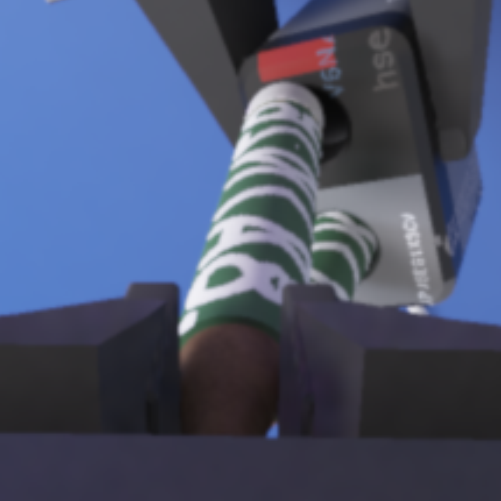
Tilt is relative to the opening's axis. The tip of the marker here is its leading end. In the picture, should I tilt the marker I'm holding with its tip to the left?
No
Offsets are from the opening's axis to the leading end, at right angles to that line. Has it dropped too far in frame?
No
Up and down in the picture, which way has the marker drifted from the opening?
Up
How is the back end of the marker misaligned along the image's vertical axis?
Tilted up
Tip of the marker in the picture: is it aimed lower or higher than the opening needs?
lower
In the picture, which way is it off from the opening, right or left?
left
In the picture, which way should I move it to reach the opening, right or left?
right
